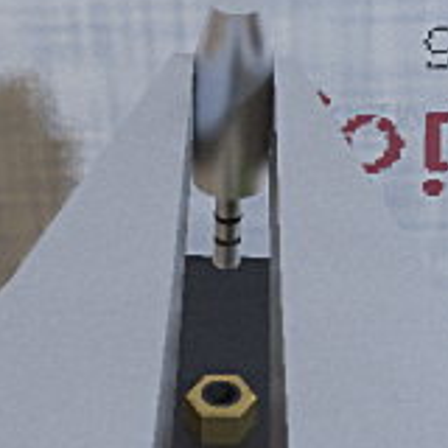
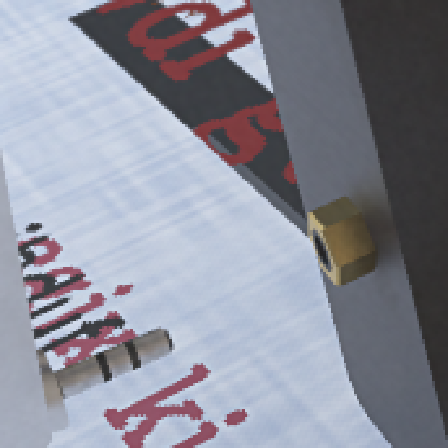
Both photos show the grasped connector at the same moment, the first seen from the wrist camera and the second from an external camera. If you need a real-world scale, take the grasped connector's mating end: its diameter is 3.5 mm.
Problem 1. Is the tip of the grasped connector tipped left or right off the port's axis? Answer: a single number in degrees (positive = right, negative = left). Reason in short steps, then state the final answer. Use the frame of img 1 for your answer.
Tip at [226, 264]
30 mm back along its center line: [234, 69]
If it were straight, that would be at [232, 66]
The difference has a component of 1.6 px right
At about 8.12 px/mm, that's 1.6 / 8.12 = 0.2 mm
Its tail end leans asin(0.2 / 30) = 0° that way
So: 0
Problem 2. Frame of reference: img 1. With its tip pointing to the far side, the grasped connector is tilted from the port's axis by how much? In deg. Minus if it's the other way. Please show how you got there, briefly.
Tip at [226, 264]
30 mm back along its center line: [234, 69]
If it were straight, that would be at [232, 66]
The difference has a component of 2.9 px to the near side
At about 3.8 px/mm, that's 2.9 / 3.8 = 0.8 mm
Its tail end leans asin(0.8 / 30) = 2° that way, so its tip points to the far side
So: 2
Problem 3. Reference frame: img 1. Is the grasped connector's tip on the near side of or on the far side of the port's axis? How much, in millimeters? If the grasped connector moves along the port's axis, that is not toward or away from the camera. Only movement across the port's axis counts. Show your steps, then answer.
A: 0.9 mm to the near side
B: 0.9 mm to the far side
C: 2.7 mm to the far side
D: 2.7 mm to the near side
Img 1: tip at [226, 264], port at [221, 393]
Img 2: tip at [169, 338], port at [321, 250]
Let g be the gap along the axis, d the offset away from img 1's camera, and s the offset to the right in img 1
s ≈ 0.1 mm
In img 1 it looks 17.1 mm out along the axis: 0.75 g + 0.66 d = 17.1
In img 2 it looks 2.2 mm across the axis (down is positive): 0.84 d - 0.54 s = 2.2
Solving: g = 20.4 mm, d = 2.7 mm
So: C
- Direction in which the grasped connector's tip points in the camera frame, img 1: [-0.06, 0.85, 0.53]
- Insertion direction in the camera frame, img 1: [-0.05, 0.86, 0.51]
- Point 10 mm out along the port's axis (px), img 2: [245, 284]
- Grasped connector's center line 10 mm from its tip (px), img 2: [87, 373]
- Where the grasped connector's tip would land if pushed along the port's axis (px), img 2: [326, 268]
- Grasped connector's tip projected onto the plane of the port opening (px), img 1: [222, 381]
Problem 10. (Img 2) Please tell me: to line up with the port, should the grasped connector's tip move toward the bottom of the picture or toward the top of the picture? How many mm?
Up, 2.2 mm
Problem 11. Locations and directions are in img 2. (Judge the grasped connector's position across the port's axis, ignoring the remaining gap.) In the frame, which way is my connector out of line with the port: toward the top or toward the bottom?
bottom
